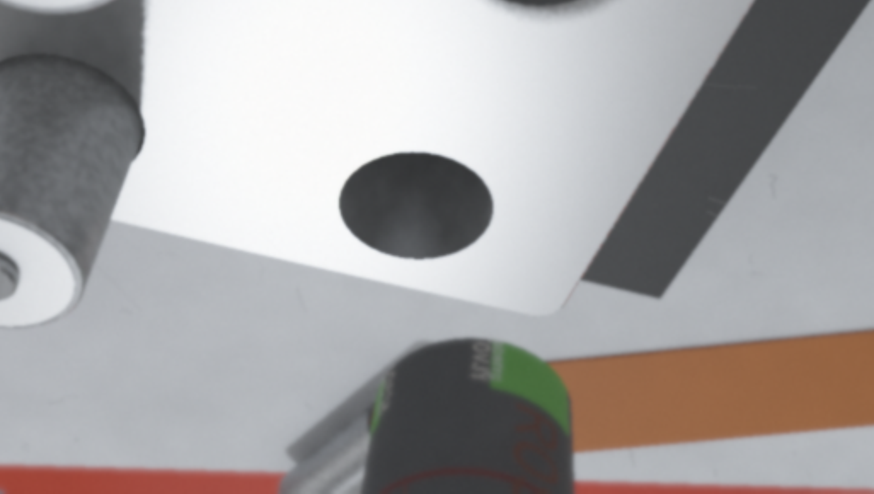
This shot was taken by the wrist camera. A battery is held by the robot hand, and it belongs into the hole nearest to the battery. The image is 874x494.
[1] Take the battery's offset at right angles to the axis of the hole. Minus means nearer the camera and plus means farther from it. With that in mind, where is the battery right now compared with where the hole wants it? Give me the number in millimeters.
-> -8.8 mm
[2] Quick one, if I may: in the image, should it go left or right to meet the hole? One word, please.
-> left
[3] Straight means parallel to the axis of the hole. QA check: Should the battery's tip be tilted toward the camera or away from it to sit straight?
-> The tip should be tilted 9° toward the camera.
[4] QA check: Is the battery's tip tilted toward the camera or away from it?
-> The tip is tilted 9° away from the camera.
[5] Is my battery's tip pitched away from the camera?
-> Yes.
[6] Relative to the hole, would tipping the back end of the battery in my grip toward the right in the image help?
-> Yes
